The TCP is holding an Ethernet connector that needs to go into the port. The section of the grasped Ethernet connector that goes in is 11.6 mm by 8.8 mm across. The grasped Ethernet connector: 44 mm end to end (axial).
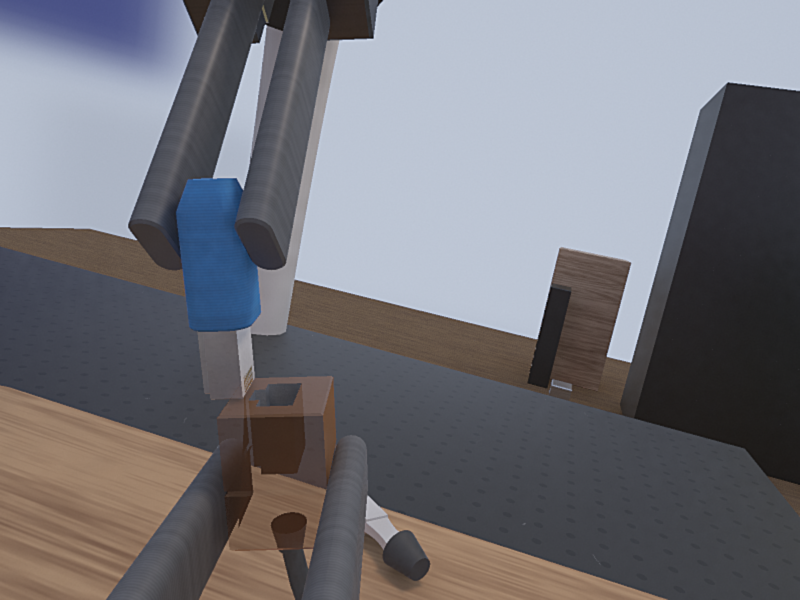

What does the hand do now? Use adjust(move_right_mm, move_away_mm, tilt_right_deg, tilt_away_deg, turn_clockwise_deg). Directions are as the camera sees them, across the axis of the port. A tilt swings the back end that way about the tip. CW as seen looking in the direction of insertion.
adjust(9.4, -5.2, 0, 0, 1)
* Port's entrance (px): [279, 394]
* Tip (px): [233, 388]
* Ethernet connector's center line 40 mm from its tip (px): [215, 200]
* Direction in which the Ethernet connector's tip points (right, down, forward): [0.03, 0.97, 0.23]
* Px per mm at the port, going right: 4.9
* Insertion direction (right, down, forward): [0.02, 0.97, 0.22]
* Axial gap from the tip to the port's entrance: 0 mm
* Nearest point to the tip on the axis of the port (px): [279, 392]
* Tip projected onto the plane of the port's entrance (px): [233, 390]
